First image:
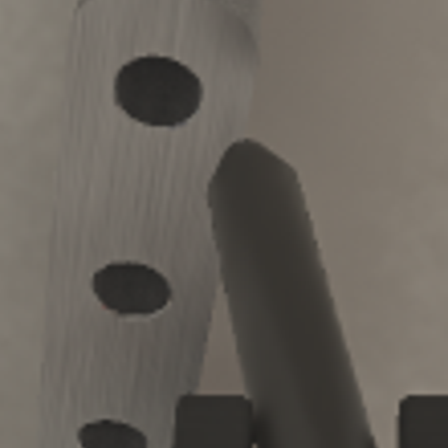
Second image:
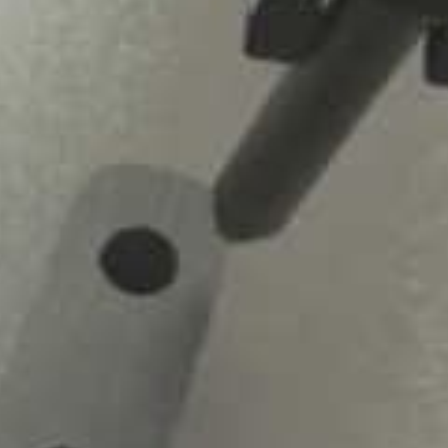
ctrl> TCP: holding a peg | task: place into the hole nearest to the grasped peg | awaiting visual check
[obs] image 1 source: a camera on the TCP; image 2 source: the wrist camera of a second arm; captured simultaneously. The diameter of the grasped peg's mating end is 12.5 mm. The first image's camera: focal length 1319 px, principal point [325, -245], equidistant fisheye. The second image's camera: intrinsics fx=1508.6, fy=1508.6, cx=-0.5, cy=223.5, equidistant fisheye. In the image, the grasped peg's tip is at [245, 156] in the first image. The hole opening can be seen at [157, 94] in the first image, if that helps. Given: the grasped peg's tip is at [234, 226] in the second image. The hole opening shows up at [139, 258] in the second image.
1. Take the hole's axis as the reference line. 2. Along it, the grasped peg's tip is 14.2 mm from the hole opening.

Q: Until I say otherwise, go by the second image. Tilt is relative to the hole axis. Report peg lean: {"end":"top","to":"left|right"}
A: {"end":"top","to":"right"}
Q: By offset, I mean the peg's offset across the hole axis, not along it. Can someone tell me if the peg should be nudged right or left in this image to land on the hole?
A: It should be nudged left.
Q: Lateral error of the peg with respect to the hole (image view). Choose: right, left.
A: Right
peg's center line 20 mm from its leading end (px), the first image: [268, 254]
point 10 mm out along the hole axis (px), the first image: [149, 135]
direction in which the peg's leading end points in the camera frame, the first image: [-0.19, -0.36, 0.91]
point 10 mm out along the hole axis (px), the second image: [145, 227]
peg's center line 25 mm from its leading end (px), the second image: [291, 142]
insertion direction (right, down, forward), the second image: [0.00, 0.52, 0.86]
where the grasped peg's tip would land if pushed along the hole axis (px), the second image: [222, 271]
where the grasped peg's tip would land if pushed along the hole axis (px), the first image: [250, 96]
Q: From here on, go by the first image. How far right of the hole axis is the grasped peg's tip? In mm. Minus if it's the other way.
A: 13.5
